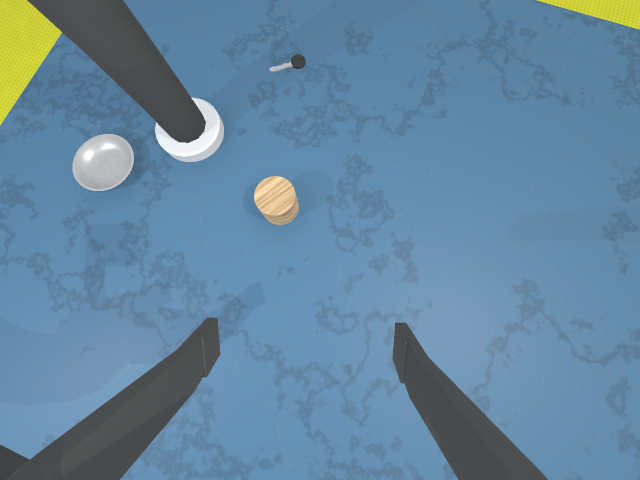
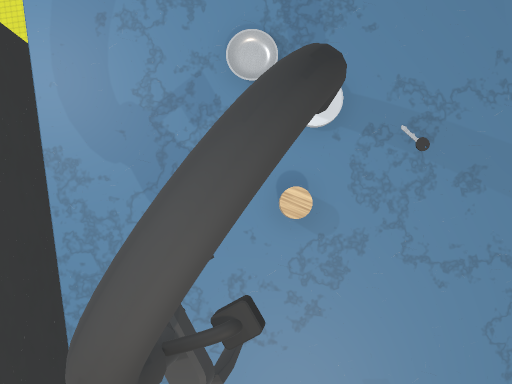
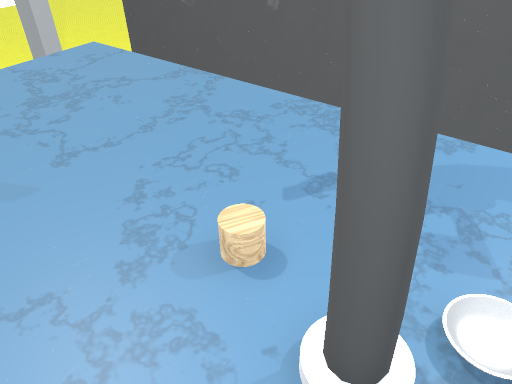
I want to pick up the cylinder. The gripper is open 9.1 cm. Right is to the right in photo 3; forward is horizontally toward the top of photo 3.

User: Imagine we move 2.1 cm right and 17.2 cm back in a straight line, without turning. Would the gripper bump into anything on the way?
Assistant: No.
